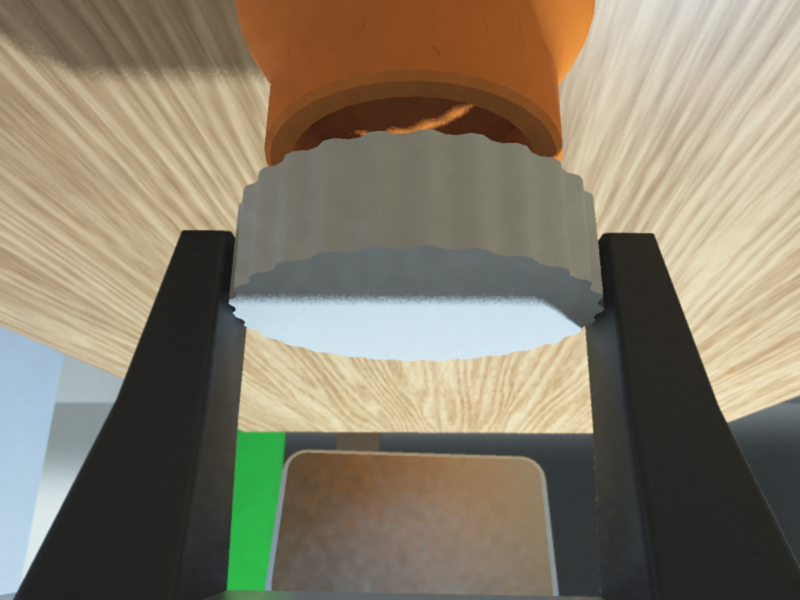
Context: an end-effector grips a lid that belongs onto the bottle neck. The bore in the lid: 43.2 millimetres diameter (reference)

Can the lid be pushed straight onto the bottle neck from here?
Yes. It's lined up and straight, so push it straight on.
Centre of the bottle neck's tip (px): (412, 171)
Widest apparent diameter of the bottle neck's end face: 286 px
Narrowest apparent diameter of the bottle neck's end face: 150 px
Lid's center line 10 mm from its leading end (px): (415, 296)
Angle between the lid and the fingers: 0°
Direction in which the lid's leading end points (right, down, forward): [0.01, -0.95, 0.32]
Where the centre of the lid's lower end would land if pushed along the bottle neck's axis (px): (416, 171)
